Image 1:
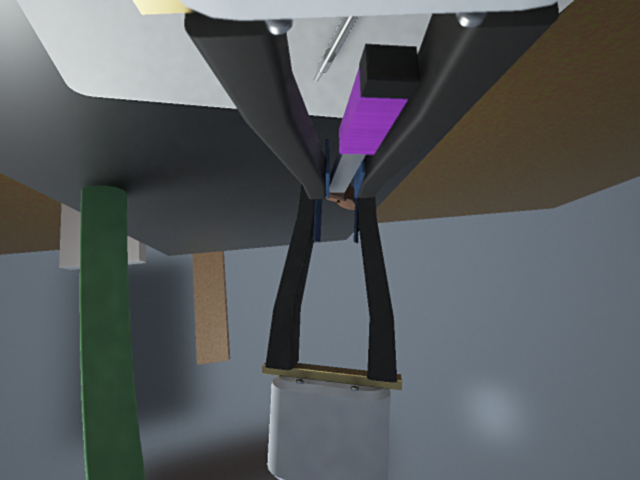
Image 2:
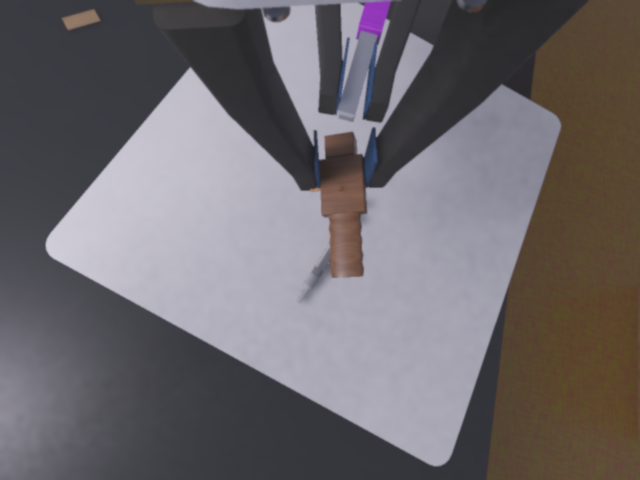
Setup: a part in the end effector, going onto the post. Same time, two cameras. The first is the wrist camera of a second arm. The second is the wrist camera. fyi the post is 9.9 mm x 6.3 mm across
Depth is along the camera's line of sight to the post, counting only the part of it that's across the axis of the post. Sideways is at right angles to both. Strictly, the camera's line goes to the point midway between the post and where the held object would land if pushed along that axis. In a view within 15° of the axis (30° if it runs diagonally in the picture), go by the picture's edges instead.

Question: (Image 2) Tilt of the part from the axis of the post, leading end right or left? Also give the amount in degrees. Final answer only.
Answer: 18 deg left
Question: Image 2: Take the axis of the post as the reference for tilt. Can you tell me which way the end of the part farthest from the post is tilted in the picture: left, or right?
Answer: Right
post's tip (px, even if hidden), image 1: [335, 187]
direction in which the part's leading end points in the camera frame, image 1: [-0.20, -0.06, -0.98]
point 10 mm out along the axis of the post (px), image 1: [333, 193]
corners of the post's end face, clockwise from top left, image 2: [339, 114], [352, 117], [351, 121], [338, 118]
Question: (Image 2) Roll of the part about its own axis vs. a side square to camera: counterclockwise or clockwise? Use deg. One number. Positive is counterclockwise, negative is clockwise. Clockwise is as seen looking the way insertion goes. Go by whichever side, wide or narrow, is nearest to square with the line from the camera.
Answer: 11
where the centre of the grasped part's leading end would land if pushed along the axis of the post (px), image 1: [336, 179]
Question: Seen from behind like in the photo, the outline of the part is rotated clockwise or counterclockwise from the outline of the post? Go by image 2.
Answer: counterclockwise
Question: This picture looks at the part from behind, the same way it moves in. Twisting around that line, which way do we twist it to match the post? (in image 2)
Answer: Clockwise.
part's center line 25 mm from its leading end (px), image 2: [342, 182]
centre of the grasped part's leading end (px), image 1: [333, 185]
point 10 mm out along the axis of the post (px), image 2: [340, 133]
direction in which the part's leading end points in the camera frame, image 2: [-0.04, -0.99, 0.14]
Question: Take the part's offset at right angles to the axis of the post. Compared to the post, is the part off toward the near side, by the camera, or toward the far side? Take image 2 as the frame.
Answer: Toward the far side, 4.9 mm.
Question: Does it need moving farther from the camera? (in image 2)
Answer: No.
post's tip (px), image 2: [345, 118]
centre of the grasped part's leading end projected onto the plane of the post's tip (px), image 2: [344, 123]
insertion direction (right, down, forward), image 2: [0.26, -0.93, 0.25]
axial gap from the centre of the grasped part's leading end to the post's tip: 9.4 mm
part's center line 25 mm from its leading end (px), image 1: [339, 193]
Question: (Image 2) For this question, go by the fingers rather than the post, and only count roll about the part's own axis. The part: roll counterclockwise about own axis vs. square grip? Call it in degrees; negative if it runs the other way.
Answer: 14
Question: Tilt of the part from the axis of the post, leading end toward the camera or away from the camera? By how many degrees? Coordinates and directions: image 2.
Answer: 5 deg toward
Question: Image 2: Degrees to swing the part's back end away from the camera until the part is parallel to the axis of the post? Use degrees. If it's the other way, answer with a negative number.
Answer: -5
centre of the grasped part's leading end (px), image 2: [340, 138]
